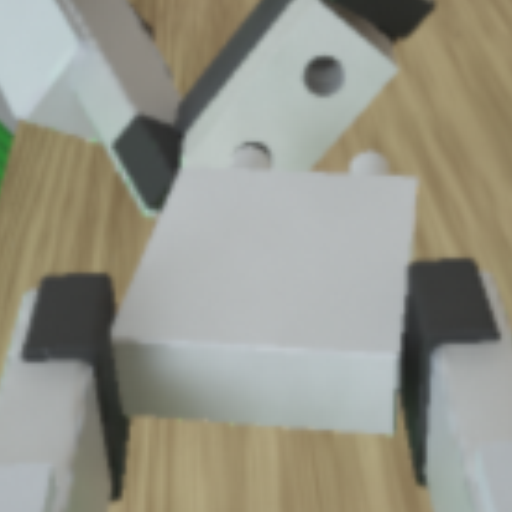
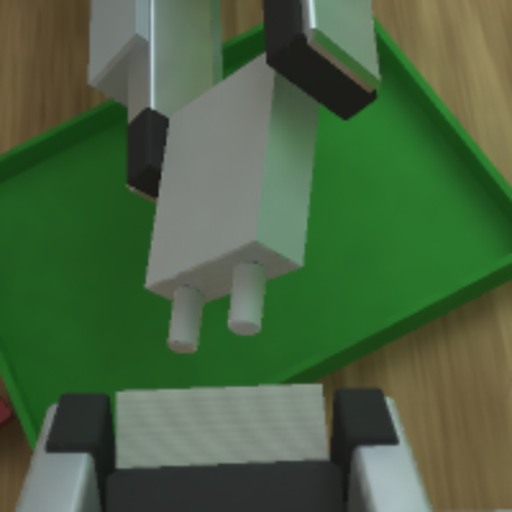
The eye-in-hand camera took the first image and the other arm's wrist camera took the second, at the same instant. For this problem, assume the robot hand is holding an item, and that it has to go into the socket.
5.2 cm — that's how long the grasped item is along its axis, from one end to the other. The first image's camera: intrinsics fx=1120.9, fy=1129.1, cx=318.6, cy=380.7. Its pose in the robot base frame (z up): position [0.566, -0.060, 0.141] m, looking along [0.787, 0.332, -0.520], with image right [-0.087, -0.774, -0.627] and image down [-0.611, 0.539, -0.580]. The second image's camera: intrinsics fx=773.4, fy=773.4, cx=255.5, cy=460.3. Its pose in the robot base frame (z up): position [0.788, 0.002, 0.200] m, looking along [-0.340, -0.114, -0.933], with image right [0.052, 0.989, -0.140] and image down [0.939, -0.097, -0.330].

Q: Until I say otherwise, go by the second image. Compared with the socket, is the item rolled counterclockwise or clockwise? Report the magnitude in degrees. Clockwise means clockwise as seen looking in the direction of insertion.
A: Clockwise, 49 degrees
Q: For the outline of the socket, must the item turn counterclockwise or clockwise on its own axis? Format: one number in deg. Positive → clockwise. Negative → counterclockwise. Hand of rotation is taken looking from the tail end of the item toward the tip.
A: -49
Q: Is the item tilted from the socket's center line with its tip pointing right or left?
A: Left
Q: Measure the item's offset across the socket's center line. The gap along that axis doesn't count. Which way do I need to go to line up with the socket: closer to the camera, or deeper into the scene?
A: Closer to the camera.
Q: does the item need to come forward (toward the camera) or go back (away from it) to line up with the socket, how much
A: forward, 3.3 mm
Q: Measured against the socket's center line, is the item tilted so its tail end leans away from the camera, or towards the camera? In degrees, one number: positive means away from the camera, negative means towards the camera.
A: -4
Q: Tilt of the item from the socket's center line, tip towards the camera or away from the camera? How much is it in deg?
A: Away, 4 degrees
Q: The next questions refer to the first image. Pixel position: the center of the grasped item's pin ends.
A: (310, 165)
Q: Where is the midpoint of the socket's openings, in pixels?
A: (287, 119)
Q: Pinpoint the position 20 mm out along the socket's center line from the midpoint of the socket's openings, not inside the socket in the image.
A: (291, 173)
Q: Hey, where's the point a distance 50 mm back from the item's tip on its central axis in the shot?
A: (257, 375)
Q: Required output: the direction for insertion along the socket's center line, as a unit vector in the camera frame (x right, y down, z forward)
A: [-0.05, -0.57, 0.82]
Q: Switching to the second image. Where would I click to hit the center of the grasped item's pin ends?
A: (211, 340)
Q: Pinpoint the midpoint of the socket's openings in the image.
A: (219, 404)
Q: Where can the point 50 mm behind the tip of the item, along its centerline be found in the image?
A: (241, 106)
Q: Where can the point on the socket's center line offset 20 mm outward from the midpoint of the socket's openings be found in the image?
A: (214, 303)
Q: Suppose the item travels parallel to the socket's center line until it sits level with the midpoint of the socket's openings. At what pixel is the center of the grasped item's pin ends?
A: (214, 411)
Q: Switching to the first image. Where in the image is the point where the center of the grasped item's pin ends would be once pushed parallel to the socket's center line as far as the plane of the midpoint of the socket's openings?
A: (306, 127)
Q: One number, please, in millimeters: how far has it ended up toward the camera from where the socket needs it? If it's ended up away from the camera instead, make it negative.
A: -1.7 mm
